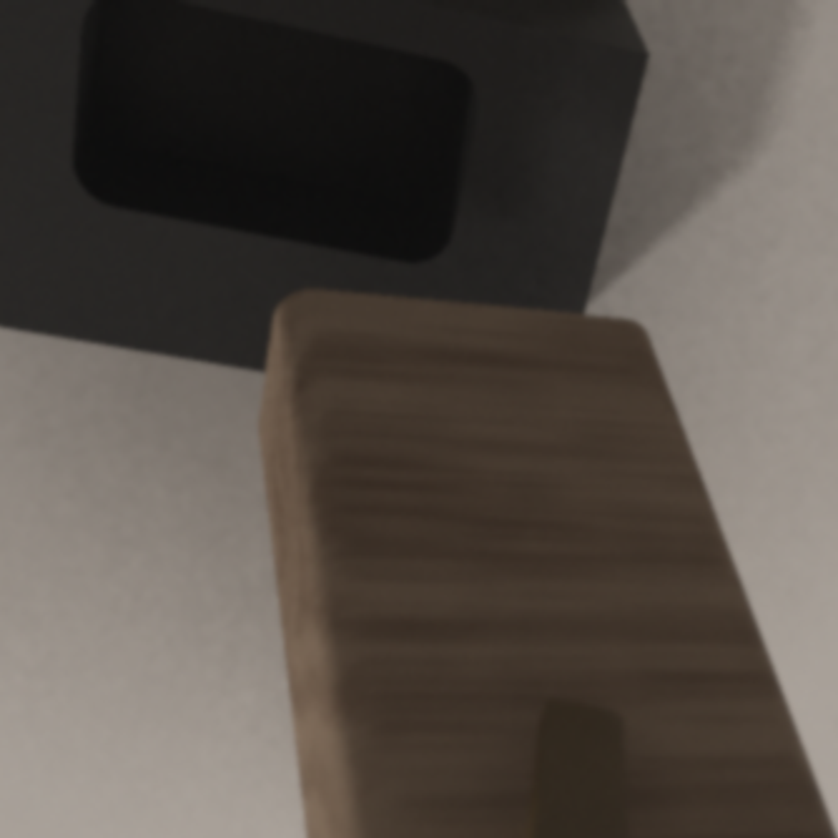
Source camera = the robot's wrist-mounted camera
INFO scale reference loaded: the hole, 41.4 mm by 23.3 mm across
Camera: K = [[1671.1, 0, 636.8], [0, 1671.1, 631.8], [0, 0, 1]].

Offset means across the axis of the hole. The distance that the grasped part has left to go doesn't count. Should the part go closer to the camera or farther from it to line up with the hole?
Closer

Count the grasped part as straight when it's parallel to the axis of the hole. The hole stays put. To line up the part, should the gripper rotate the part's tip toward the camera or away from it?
Rotate the tip 12° away from the camera.

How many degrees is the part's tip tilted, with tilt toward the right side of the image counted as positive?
-7°

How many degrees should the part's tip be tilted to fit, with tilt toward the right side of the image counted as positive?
7°

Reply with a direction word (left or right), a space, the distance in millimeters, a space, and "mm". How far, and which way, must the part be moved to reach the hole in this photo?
left 19 mm

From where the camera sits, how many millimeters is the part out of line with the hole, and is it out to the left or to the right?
19 mm, to the right
